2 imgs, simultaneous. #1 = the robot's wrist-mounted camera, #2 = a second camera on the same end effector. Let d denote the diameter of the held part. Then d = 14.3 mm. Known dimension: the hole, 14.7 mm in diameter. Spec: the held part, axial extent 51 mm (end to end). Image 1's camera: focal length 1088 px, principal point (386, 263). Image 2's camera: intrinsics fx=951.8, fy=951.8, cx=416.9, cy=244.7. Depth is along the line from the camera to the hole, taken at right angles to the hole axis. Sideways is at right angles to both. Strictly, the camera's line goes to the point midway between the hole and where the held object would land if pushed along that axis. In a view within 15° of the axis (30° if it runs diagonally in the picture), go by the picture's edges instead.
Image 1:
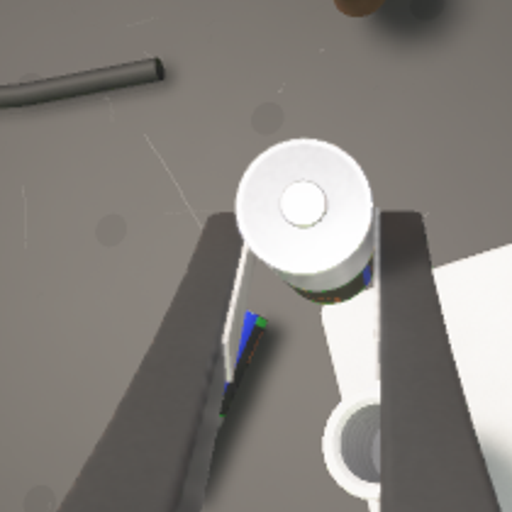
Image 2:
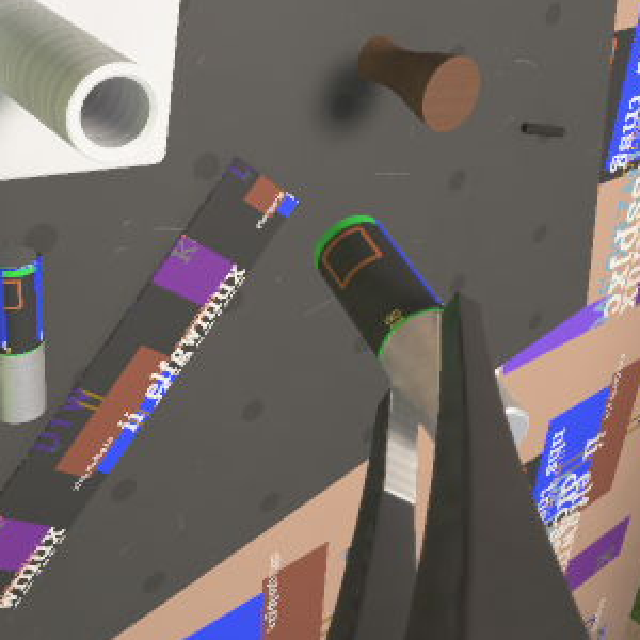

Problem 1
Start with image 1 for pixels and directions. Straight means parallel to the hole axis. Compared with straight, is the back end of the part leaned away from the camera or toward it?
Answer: Toward the camera
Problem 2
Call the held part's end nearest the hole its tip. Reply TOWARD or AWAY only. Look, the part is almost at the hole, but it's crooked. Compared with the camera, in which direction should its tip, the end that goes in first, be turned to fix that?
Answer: TOWARD
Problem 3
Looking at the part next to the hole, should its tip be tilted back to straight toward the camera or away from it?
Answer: Its tip should be tilted back toward the camera.
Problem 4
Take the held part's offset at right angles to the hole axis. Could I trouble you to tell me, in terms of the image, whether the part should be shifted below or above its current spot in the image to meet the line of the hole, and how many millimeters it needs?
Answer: Below, 23.0 mm
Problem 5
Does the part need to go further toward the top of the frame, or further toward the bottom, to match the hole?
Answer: Further toward the bottom
